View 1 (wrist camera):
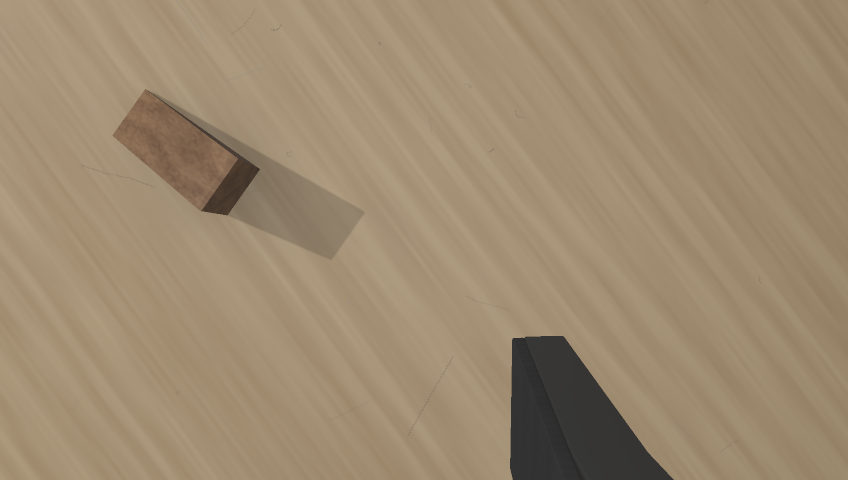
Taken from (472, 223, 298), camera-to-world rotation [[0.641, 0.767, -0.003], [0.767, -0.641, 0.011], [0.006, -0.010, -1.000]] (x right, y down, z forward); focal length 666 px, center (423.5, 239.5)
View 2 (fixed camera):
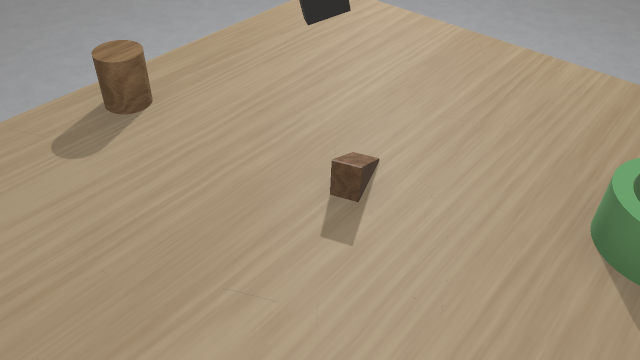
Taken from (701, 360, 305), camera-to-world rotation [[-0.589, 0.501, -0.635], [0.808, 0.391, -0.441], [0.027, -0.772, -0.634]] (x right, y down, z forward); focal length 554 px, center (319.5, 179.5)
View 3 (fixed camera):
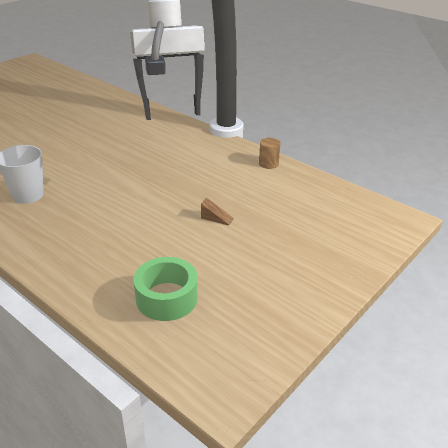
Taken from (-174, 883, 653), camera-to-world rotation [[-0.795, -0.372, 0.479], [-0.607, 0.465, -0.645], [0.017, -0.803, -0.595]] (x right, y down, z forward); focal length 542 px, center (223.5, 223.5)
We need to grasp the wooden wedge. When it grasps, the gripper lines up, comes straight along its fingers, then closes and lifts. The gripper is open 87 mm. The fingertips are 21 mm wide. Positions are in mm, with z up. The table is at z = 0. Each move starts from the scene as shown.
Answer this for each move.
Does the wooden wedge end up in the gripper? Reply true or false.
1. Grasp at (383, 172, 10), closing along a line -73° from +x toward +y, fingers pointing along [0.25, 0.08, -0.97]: true
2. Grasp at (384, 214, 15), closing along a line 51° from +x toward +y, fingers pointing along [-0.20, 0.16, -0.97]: false
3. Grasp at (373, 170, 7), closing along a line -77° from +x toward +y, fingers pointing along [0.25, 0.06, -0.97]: true
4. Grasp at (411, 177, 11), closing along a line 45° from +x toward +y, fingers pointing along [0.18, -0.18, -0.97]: false
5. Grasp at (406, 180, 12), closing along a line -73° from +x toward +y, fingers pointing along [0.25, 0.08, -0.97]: true
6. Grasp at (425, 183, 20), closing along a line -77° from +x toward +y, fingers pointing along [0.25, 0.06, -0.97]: false
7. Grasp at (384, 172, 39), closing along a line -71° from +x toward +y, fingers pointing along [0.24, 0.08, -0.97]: false
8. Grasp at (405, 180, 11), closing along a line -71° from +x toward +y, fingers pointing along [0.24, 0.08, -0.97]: true
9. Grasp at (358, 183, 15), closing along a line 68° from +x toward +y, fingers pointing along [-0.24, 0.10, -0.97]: false
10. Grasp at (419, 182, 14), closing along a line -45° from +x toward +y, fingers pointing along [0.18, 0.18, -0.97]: false
